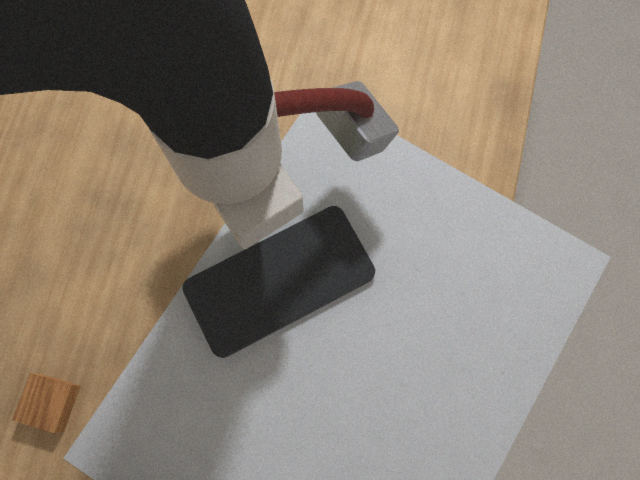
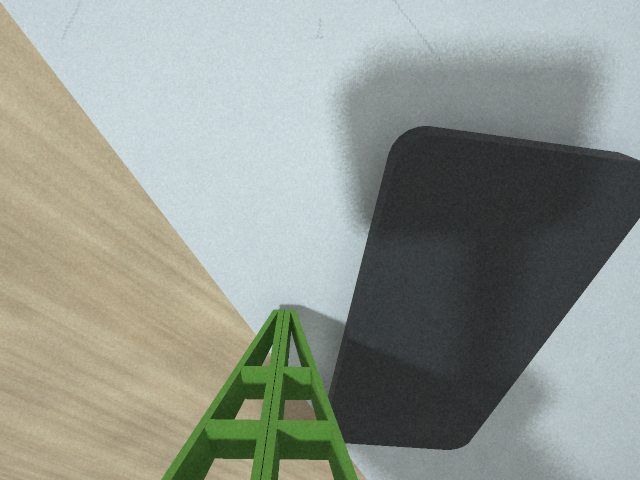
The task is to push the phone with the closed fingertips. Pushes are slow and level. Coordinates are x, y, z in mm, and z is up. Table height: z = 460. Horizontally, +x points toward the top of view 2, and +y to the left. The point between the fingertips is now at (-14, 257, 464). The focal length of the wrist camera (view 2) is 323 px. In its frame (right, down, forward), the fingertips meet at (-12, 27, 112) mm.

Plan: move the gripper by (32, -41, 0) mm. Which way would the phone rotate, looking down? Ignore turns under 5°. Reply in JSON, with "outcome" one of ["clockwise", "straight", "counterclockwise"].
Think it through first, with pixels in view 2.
The push goes from (285, 319) to (419, 243).
In view 2, it goes mostly right.
The center of mass is at (439, 338).
The push's line passes above the center of mass.
Pushing right, above the center of mass, turns it clockwise.
Answer: {"outcome": "clockwise"}

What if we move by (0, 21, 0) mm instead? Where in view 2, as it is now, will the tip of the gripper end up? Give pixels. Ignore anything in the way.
(223, 319)

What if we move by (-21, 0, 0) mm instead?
(288, 357)
